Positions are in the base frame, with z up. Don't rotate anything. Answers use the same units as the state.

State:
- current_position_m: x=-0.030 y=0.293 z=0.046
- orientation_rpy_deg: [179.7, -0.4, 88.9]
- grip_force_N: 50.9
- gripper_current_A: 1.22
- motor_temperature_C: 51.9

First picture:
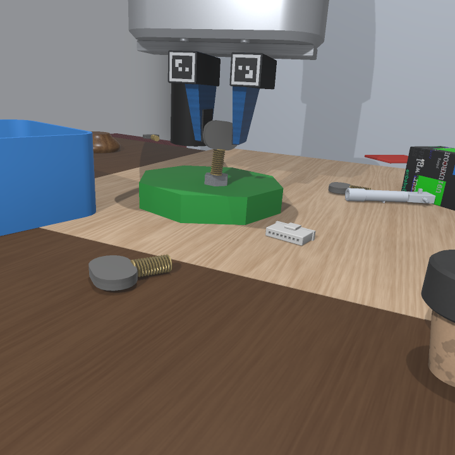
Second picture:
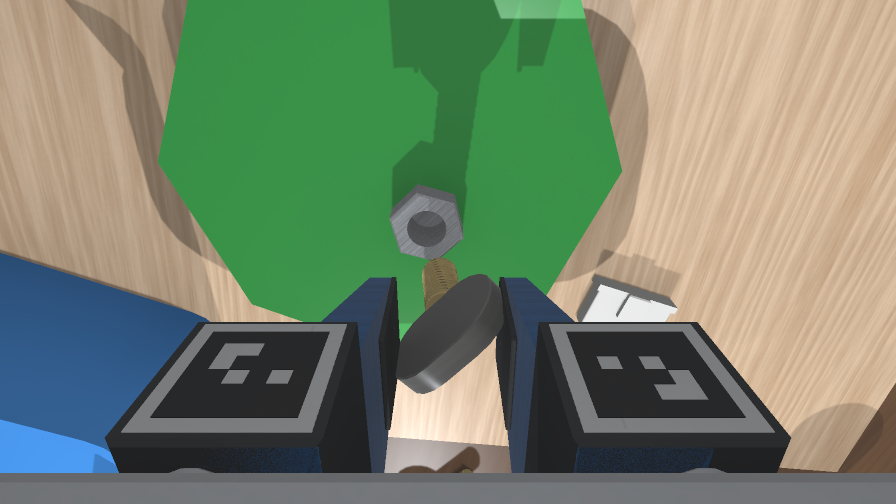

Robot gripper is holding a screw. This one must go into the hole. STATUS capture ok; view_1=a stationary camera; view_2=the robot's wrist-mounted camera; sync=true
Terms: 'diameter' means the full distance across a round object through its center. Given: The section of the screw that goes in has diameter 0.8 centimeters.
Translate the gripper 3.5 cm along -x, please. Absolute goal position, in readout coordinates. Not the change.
x=-0.065 y=0.293 z=0.046
